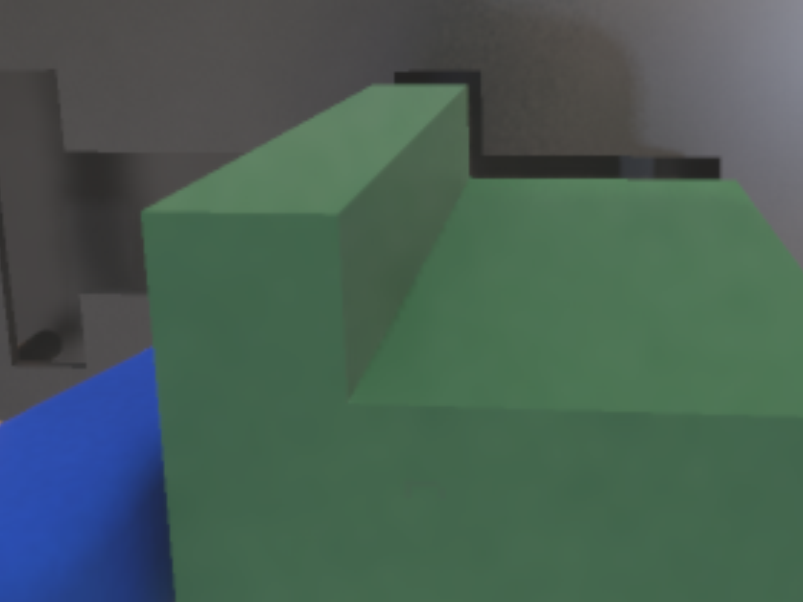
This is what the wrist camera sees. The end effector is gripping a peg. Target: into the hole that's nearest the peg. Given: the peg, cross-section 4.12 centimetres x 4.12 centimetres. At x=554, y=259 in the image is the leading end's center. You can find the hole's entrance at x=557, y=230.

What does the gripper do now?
It's lined up and straight, so guide it straight in.
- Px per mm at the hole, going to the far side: 7.4
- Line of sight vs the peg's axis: 20 deg
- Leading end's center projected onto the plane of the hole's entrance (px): x=556, y=230
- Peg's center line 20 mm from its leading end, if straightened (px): x=547, y=335
